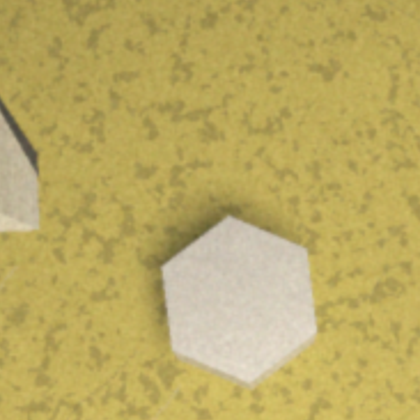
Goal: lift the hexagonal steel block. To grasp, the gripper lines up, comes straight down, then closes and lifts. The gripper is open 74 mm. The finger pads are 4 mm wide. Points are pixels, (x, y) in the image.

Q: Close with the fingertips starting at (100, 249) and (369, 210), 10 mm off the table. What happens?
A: A finger catches its edge, and pushes it aside.
